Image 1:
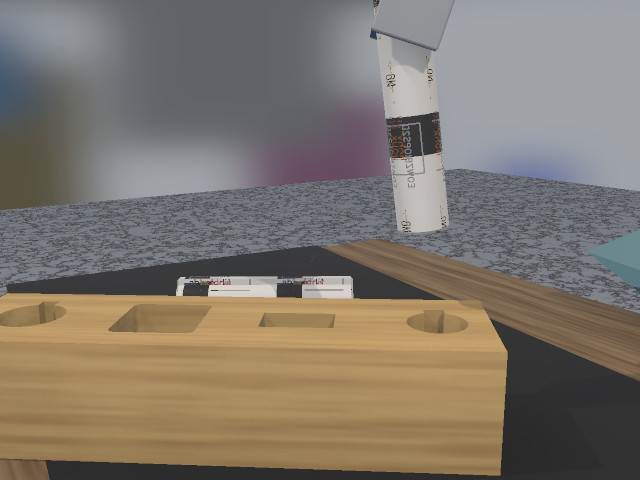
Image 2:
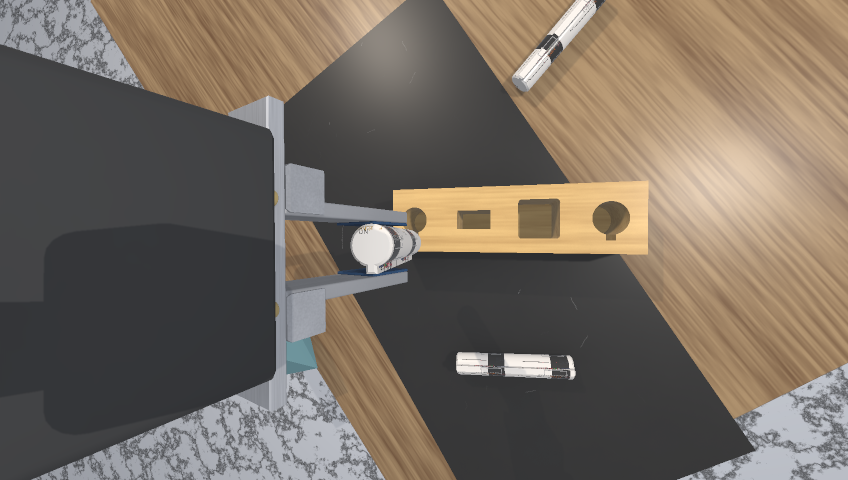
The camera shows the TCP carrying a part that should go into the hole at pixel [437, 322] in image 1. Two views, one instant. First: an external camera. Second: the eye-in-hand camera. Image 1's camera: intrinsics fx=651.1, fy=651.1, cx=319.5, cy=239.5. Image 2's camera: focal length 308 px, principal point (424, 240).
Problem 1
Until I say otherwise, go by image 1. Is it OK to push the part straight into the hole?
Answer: No. Tilt the part's tail end 7.1 deg right, pivoting on its tip. Move the part 6.0 mm right and 17.9 mm towards the camera. Then push it straight in.
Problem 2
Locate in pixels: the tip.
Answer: (423, 229)
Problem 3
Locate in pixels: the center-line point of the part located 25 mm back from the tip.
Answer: (416, 162)
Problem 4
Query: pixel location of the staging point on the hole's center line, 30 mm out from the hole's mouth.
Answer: (440, 239)
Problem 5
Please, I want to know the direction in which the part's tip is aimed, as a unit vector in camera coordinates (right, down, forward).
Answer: [0.13, 0.97, 0.21]
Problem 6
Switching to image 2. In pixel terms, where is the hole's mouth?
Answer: (414, 220)
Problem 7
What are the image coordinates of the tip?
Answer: (408, 242)
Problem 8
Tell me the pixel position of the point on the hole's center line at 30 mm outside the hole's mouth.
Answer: (403, 218)
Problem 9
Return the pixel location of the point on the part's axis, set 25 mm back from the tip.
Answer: (402, 243)
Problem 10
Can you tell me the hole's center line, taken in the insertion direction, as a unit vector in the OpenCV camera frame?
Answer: [0.24, -0.01, 0.97]
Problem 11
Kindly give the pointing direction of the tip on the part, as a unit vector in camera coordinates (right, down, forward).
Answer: [0.12, 0.00, 0.99]
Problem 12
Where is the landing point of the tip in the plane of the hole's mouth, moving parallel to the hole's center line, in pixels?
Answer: (418, 242)
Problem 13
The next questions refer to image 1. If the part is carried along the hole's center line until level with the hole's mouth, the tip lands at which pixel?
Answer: (421, 306)
